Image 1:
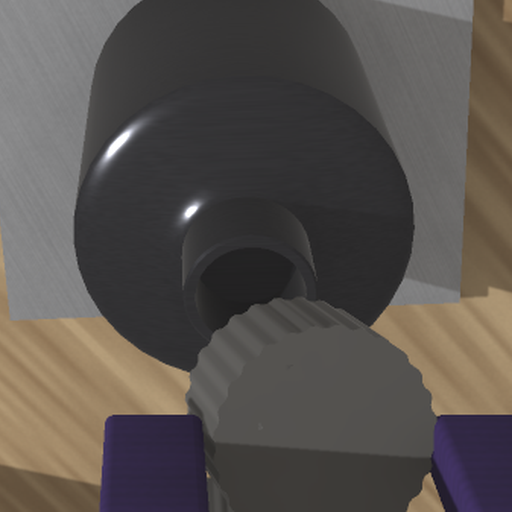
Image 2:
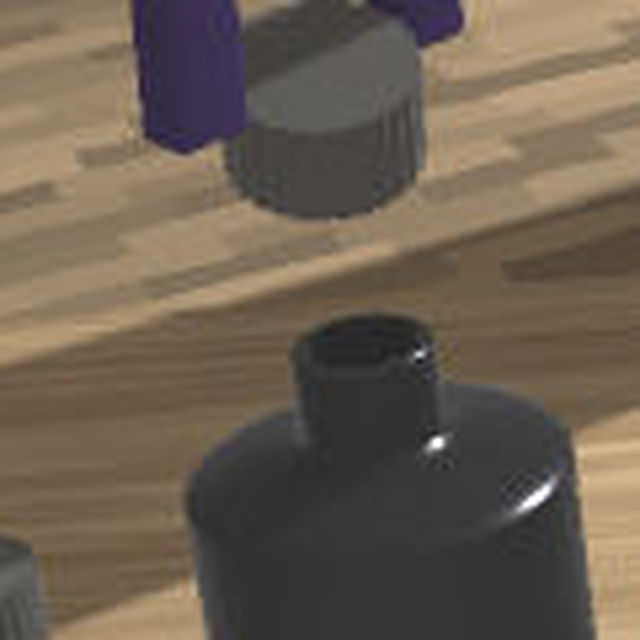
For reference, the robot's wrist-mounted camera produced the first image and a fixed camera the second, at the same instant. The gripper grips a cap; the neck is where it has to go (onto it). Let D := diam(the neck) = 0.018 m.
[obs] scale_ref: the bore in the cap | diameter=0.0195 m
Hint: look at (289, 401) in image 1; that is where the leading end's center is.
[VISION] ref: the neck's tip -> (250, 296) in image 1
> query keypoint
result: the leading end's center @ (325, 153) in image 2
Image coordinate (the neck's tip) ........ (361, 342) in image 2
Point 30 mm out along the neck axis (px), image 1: (266, 429)
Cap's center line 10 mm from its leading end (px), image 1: (314, 427)
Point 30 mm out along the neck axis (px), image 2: (329, 119)
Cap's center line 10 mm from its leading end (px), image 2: (320, 90)
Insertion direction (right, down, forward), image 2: [0.06, 0.92, 0.39]
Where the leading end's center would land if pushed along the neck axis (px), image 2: (354, 353)
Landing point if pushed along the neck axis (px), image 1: (271, 285)
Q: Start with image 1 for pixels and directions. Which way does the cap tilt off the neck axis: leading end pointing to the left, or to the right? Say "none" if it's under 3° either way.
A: Left
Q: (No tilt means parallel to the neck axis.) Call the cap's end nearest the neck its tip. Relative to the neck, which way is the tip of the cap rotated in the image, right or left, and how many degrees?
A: Left, 13 degrees
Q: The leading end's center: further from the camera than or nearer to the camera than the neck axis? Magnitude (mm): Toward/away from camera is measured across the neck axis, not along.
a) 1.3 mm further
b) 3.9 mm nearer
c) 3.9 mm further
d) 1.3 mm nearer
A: d
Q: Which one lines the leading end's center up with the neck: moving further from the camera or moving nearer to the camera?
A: Further
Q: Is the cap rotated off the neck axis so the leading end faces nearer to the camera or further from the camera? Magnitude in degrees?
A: 16° further
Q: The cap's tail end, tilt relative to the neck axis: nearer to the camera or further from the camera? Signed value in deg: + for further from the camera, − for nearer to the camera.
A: -16
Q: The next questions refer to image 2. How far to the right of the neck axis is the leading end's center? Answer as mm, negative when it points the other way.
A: -1.0
